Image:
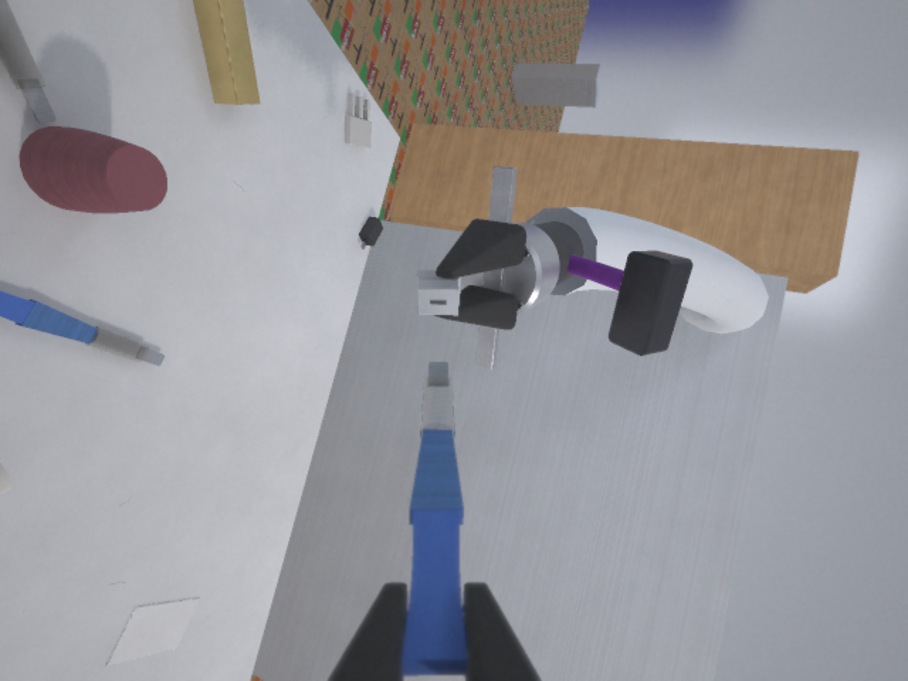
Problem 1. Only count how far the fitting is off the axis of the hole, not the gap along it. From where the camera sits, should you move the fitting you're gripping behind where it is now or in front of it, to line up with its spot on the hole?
In front

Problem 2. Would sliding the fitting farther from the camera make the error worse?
Yes

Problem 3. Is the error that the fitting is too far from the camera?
Yes
